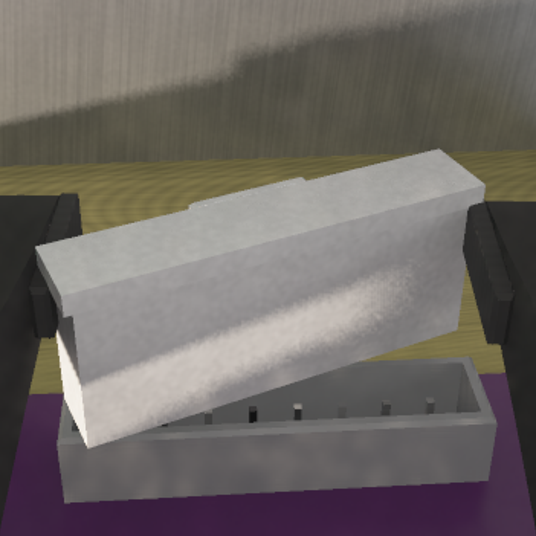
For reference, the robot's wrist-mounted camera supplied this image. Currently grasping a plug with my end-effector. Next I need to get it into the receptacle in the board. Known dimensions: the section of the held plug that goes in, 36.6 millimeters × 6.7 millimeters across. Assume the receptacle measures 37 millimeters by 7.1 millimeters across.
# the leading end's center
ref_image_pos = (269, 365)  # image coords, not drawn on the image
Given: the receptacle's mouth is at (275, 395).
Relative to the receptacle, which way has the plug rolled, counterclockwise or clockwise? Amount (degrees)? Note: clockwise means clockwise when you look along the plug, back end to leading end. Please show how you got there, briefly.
Across its leading end, its midline runs from (76, 425) to (437, 312)
Matched to the receptacle, that would run from (67, 374) to (466, 356)
So it's rolled about 21° counterclockwise
Answer: counterclockwise, 21°
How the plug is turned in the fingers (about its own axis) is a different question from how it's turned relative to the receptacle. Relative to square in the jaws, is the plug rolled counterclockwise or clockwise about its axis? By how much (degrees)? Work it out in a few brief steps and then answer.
Across its leading end, its midline runs from (76, 425) to (437, 312)
Square in the fingers, that would run from (70, 362) to (469, 368)
So it's rolled about 26° counterclockwise
Answer: counterclockwise, 26°
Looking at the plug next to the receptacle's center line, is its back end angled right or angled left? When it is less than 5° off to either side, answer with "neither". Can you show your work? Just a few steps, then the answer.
Leading end at (269, 365)
10 mm back along its center line: (270, 276)
If it were straight, that would be at (270, 274)
The difference has a component of 0.3 px right
At about 11.55 px/mm, that's 0.3 / 11.55 = 0.0 mm
Its back end leans asin(0.0 / 10) = 0° that way
Answer: neither
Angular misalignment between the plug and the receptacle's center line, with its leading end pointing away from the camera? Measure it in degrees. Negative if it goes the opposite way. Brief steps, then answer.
If it were straight, the plug would be seen about 51° from end-on
It's seen about 49° from end-on
Its back end leans 51 - 49 = 2° towards the camera, so its leading end points away from the camera
Answer: 2
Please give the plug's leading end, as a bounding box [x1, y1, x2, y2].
[64, 294, 457, 451]
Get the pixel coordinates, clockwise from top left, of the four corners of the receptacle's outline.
(77, 379), (462, 362), (481, 411), (71, 431)
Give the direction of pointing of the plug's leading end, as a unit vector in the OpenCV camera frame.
[-0.01, 0.85, 0.53]
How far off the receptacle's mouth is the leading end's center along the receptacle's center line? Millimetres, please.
3.2 mm
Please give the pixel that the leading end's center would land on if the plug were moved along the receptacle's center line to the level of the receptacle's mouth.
(269, 392)
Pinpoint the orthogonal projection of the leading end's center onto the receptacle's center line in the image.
(276, 368)
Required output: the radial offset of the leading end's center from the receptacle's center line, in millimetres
0.7 mm
